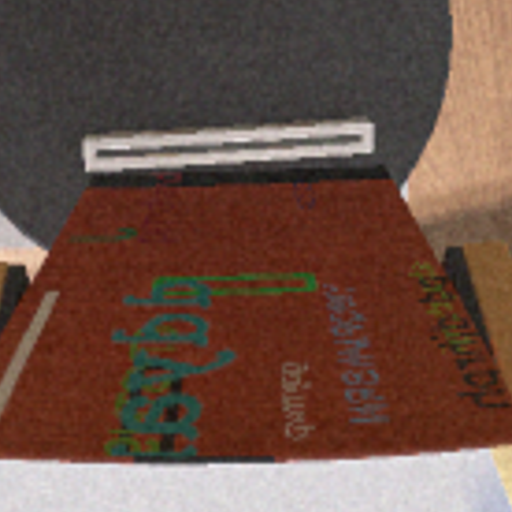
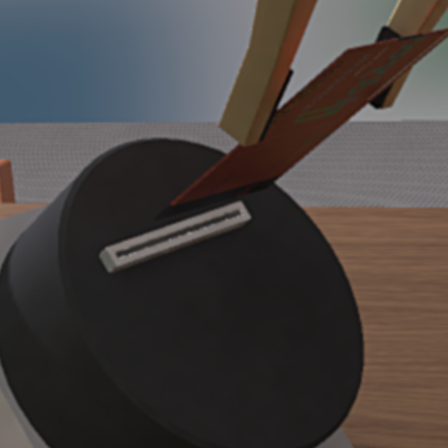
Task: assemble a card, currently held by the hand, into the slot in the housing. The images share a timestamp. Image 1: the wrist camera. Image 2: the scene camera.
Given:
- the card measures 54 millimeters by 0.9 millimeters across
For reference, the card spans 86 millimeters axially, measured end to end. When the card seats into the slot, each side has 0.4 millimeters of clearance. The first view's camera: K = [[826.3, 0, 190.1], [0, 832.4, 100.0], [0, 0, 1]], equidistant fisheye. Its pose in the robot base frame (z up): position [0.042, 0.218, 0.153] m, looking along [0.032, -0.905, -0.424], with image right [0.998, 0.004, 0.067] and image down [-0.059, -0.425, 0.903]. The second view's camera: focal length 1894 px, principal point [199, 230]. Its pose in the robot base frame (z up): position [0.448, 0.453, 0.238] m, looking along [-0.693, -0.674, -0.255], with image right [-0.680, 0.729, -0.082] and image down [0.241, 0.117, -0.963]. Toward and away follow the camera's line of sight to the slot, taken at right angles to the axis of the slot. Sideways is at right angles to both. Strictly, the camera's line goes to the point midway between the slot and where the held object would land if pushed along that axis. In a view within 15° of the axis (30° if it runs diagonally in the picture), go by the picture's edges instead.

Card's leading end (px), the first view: [238, 172]
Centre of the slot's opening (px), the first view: [230, 147]
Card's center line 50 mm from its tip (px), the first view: [236, 289]
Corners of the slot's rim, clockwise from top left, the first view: [98, 150], [358, 134], [358, 142], [98, 159]
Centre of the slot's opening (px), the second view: [181, 232]
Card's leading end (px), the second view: [211, 203]
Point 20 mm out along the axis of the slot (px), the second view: [216, 199]
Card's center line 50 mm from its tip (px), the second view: [319, 111]
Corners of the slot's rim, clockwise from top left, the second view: [116, 252], [238, 209], [241, 214], [119, 257]
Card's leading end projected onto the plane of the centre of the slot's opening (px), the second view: [180, 232]
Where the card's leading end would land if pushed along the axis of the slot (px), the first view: [230, 148]
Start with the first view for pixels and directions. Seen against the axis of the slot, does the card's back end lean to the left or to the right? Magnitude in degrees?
Left, 6 degrees
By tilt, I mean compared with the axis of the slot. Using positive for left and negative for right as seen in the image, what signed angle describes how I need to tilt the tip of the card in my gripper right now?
6°
